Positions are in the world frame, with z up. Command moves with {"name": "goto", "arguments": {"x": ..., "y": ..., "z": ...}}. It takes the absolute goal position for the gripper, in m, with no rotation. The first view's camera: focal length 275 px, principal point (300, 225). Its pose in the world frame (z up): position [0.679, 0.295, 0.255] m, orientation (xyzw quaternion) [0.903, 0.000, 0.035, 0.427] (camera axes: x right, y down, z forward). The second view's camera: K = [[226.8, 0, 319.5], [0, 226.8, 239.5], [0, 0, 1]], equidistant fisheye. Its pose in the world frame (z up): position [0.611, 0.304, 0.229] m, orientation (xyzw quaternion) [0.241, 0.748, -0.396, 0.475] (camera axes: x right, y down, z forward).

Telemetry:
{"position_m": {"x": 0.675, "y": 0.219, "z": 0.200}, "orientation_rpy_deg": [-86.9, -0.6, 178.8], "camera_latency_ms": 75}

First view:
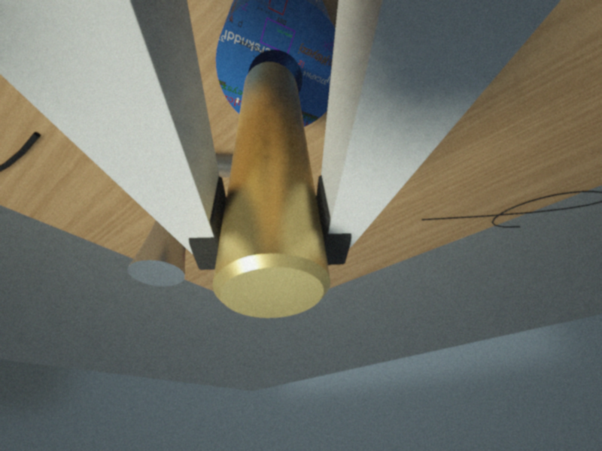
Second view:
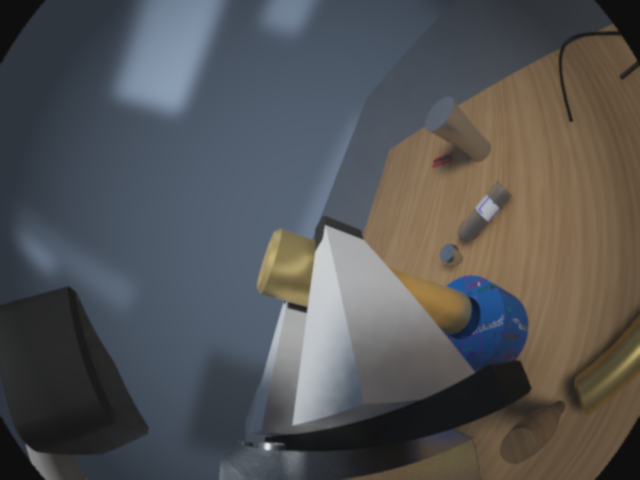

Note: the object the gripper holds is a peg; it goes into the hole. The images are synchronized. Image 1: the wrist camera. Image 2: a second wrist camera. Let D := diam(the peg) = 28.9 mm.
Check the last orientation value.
[-86.9, -0.6, 178.8]
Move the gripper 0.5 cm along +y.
{"name": "goto", "arguments": {"x": 0.675, "y": 0.224, "z": 0.200}}
